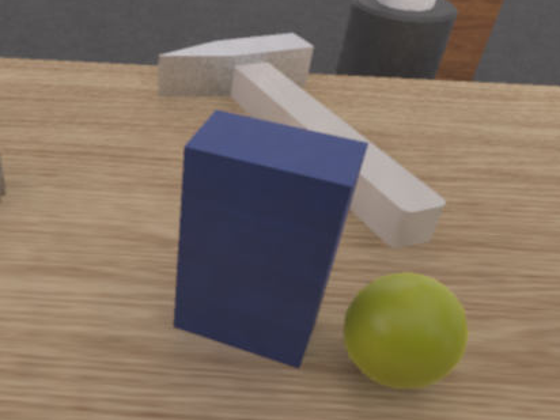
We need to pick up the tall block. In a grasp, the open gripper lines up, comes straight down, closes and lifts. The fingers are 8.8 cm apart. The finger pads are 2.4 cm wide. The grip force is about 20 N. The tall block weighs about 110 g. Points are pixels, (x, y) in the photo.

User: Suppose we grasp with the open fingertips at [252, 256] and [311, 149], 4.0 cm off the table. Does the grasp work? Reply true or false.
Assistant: false
